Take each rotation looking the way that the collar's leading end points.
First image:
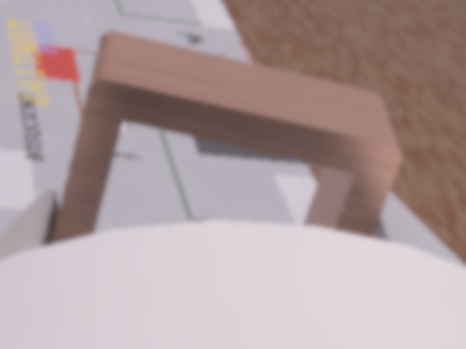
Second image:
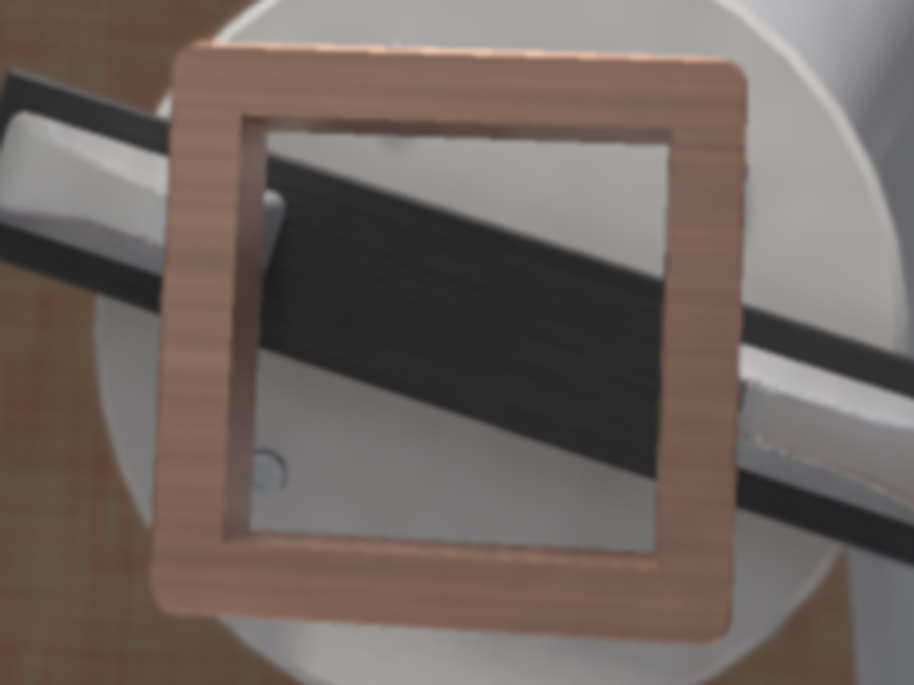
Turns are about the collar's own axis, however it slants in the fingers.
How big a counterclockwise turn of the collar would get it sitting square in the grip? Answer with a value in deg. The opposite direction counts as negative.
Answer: +15.7
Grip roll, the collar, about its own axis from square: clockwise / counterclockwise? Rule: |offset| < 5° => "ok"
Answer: clockwise
